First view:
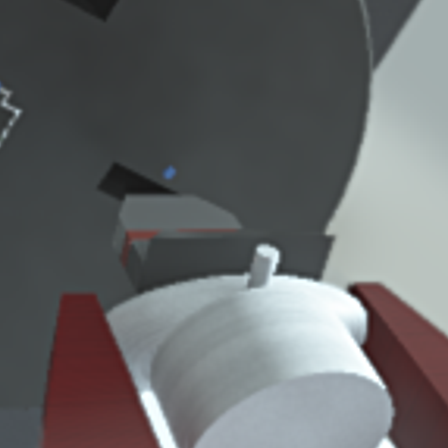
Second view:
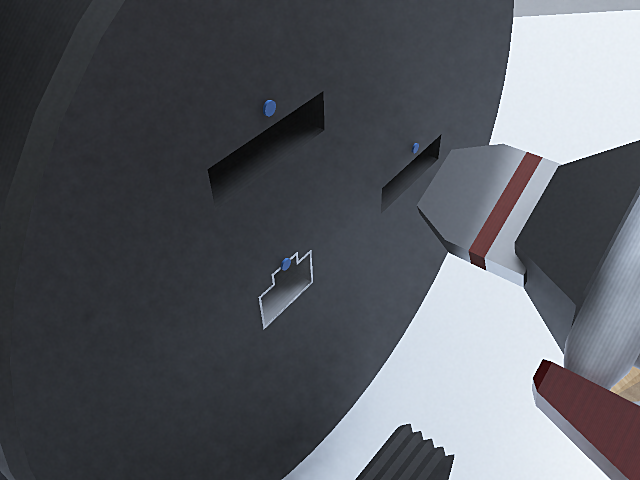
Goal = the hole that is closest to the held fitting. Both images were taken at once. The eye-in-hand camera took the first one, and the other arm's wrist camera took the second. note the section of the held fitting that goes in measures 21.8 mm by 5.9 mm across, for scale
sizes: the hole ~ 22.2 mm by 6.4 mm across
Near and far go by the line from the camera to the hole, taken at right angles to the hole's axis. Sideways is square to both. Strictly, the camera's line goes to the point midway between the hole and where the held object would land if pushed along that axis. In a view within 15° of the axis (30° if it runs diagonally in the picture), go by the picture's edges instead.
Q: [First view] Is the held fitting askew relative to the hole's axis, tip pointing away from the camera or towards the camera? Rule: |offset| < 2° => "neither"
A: neither
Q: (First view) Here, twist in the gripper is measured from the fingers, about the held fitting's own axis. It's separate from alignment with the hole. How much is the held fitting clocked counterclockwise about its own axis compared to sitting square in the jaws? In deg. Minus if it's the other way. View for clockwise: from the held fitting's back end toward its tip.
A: 0
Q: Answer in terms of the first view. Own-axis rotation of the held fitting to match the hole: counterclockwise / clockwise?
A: Clockwise
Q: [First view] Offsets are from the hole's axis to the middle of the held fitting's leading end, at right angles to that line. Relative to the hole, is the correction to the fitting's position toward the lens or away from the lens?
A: Away from the lens
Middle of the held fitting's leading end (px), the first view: [158, 204]
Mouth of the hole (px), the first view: [150, 197]
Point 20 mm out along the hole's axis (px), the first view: [186, 257]
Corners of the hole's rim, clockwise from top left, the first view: [114, 161], [203, 206], [184, 231], [95, 188]
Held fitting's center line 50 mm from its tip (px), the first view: [265, 390]
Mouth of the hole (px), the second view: [412, 172]
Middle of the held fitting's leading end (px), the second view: [435, 181]
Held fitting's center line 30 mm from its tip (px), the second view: [592, 245]
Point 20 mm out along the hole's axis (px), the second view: [505, 210]
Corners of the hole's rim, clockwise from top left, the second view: [382, 188], [441, 134], [438, 159], [380, 214]
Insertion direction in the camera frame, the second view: [-0.79, -0.40, 0.47]
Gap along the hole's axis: 6 mm
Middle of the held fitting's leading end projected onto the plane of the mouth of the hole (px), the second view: [407, 170]
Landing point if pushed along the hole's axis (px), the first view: [148, 186]
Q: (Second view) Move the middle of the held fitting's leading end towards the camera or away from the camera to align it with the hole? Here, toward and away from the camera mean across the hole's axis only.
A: Away
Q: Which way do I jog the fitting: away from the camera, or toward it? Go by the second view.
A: away
